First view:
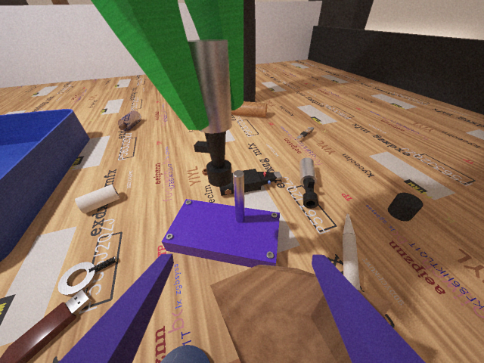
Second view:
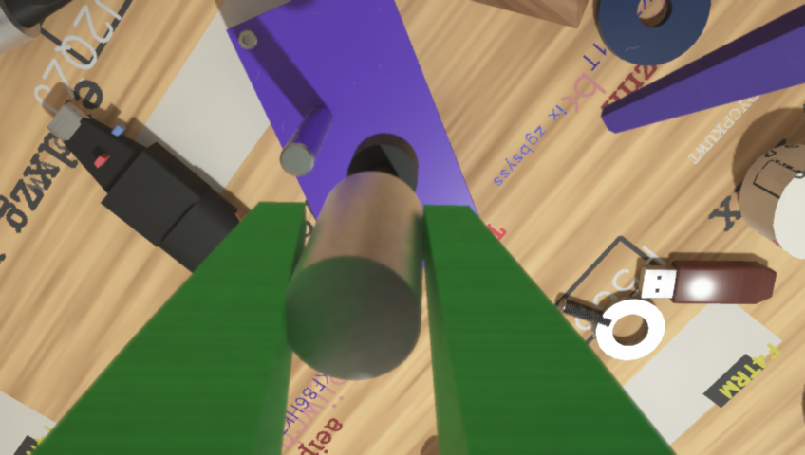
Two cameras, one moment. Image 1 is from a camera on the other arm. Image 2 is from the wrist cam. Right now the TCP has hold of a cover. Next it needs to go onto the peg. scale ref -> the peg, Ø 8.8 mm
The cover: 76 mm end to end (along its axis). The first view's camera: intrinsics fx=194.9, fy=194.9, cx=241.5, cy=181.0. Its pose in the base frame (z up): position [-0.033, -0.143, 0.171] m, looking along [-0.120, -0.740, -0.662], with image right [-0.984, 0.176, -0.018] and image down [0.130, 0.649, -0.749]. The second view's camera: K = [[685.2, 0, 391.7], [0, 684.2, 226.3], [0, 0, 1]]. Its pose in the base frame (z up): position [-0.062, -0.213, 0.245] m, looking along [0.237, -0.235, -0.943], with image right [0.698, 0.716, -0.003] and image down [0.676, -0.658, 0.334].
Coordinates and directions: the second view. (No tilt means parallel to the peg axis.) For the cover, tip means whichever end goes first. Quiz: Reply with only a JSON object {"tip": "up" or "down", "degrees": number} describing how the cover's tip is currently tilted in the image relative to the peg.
{"tip": "up", "degrees": 2}

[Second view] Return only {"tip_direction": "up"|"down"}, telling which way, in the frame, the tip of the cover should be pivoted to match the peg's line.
{"tip_direction": "down"}

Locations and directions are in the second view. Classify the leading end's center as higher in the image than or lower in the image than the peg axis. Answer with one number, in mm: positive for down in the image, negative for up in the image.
-1

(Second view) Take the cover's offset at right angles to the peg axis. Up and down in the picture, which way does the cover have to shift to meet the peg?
Down

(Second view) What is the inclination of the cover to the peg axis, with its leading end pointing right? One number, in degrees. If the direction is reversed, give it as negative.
3

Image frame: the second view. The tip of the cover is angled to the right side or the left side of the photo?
It is angled to the right side.

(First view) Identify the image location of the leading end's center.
[220, 179]

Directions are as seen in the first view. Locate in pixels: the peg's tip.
[238, 173]

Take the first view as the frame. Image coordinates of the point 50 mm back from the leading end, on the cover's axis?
[212, 102]

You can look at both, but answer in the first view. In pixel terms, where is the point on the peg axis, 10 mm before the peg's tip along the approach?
[238, 162]

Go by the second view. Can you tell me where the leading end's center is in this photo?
[385, 165]

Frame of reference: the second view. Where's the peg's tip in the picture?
[296, 160]

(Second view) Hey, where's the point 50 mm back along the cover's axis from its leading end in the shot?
[366, 246]

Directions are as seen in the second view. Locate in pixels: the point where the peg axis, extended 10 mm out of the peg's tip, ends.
[290, 170]

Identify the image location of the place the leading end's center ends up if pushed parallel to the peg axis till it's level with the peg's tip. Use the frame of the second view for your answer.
[385, 155]

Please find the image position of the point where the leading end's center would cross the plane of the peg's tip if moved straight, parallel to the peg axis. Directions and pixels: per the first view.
[221, 190]

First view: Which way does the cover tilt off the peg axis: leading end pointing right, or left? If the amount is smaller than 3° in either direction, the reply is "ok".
ok
